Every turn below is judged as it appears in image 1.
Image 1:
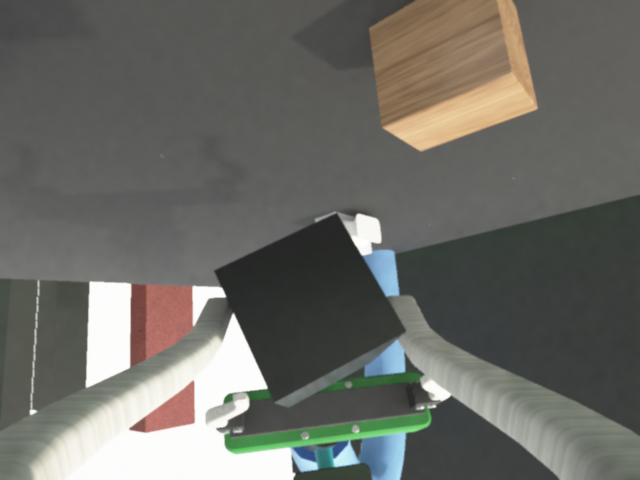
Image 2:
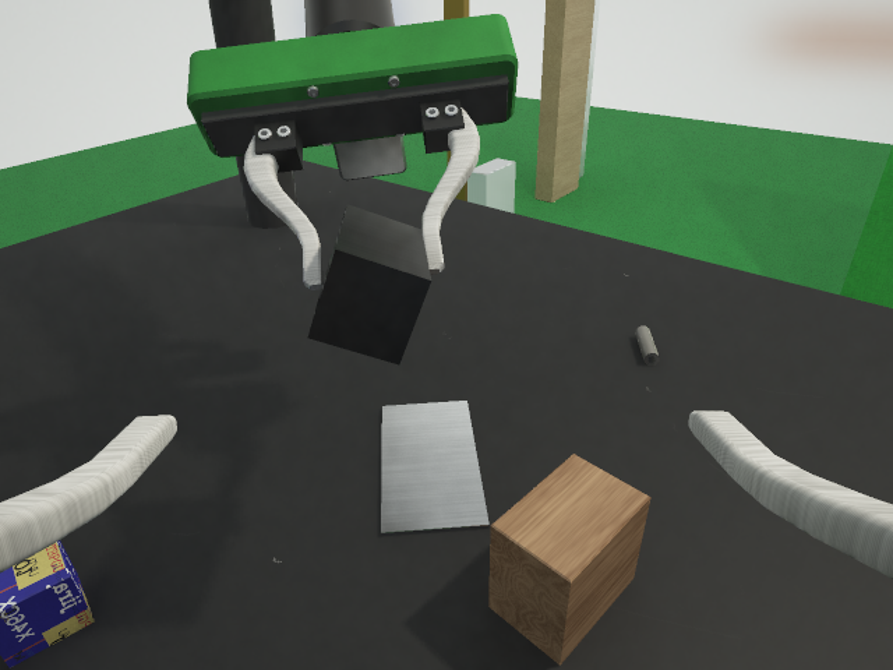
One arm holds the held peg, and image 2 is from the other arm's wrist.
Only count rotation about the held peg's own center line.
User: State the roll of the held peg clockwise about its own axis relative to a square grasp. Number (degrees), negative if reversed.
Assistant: -27
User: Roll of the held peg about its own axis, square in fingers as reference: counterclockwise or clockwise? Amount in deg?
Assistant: 27° counterclockwise
